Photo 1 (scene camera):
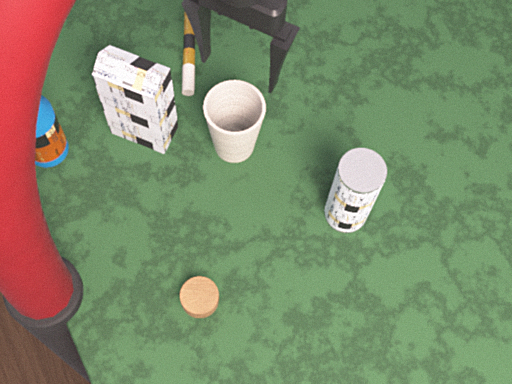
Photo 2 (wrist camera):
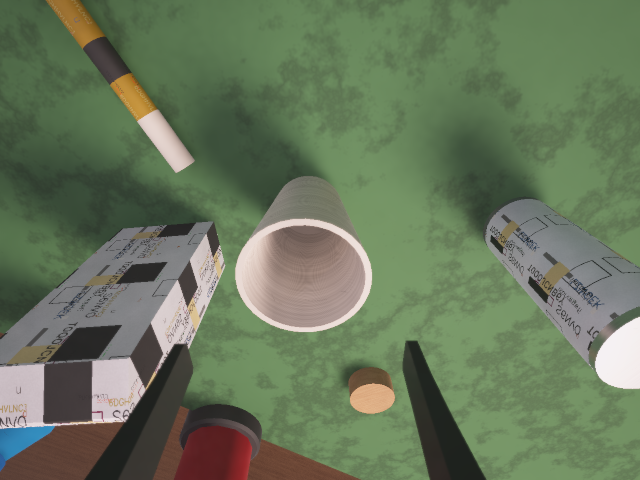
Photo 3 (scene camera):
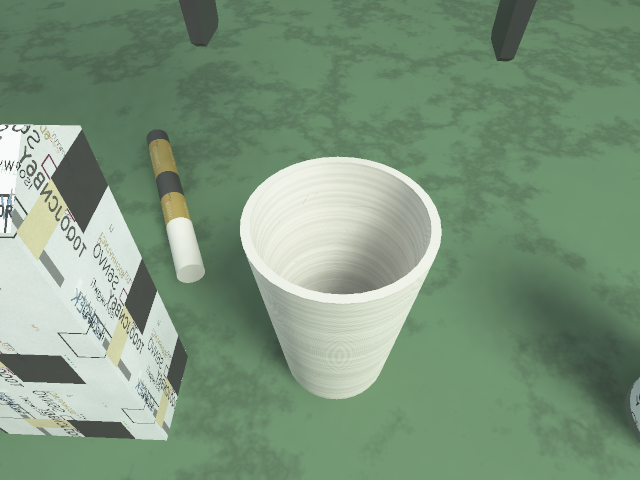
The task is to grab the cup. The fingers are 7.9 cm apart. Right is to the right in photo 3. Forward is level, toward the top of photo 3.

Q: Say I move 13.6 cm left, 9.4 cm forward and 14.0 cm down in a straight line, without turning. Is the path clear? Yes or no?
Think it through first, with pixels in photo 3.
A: Path of the gripper's tip: (349, 43) to (122, 189)
Height above the table: 16.2 cm to 2.2 cm
Nothing is in the way.
Answer: Yes
